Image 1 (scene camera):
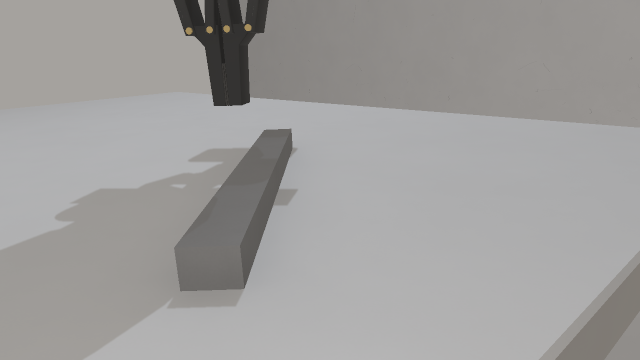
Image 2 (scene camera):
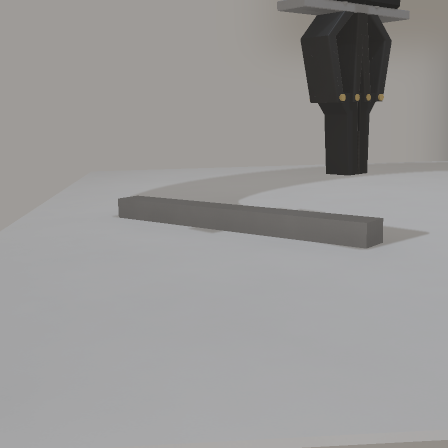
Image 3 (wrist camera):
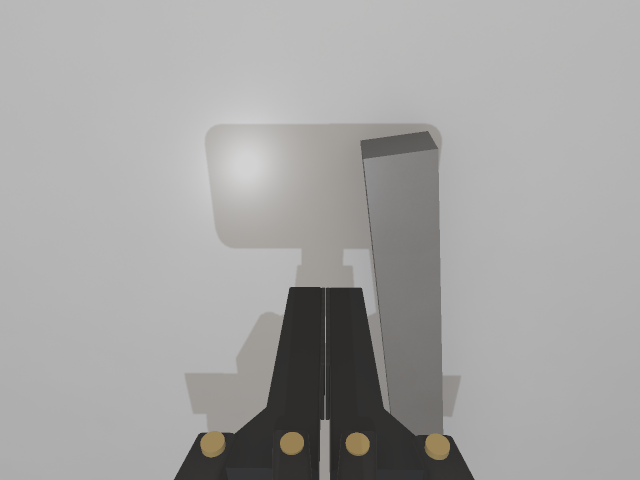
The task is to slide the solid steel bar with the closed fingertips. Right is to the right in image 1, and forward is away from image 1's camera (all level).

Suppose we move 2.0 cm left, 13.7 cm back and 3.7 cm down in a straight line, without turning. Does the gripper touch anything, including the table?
No
